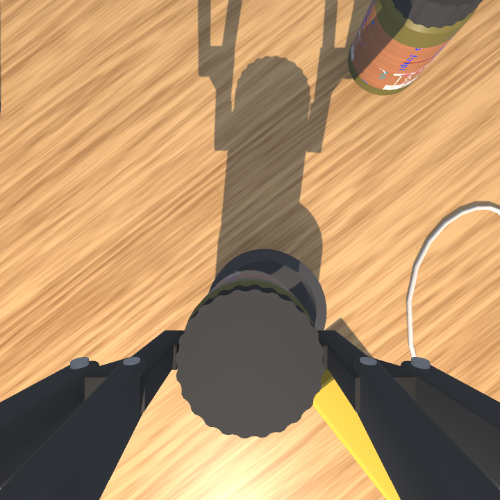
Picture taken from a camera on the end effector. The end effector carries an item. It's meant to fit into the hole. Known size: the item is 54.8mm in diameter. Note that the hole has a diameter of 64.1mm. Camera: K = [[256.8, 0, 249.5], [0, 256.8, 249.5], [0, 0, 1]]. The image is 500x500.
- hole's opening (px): (266, 310)
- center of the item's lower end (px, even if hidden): (250, 313)
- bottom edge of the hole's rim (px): (266, 361)
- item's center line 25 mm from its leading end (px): (250, 325)
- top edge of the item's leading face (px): (250, 273)
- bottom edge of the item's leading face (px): (250, 354)
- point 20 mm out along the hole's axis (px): (267, 318)
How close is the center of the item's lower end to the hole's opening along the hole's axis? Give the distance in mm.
Can't tell exactly from nearly end-on: probably 0 to 9 mm. A look from the side would help.
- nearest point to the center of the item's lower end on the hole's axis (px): (266, 312)
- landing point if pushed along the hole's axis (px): (250, 312)
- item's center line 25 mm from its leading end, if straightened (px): (249, 324)
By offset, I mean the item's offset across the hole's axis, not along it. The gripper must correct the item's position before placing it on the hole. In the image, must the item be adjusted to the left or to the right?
To the right
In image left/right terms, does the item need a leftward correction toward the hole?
No
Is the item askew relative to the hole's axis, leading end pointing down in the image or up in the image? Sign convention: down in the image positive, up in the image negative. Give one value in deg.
-2
